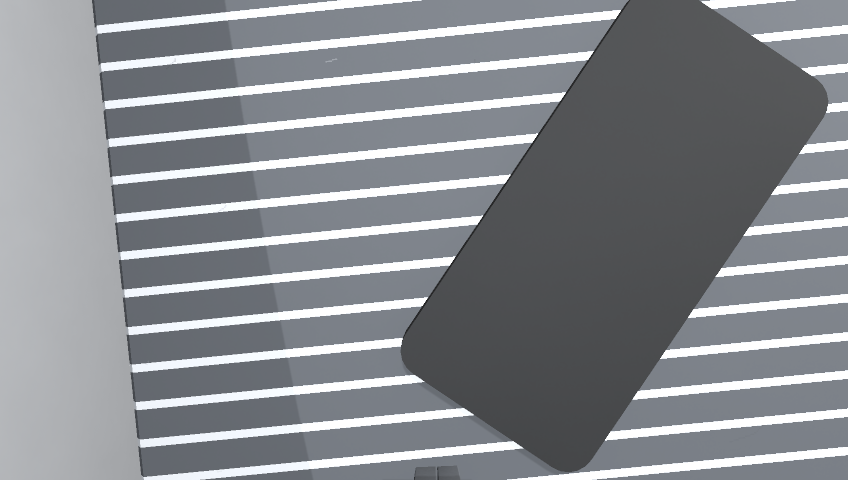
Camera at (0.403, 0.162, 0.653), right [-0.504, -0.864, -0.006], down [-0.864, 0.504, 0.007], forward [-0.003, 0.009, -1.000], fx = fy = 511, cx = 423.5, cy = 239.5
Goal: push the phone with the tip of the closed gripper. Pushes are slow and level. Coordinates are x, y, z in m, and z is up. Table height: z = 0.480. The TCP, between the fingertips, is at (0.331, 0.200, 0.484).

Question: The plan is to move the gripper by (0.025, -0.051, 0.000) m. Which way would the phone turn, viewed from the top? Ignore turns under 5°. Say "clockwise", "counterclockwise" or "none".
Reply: none

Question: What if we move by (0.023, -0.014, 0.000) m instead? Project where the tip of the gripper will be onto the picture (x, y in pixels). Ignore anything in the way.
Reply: (438, 399)
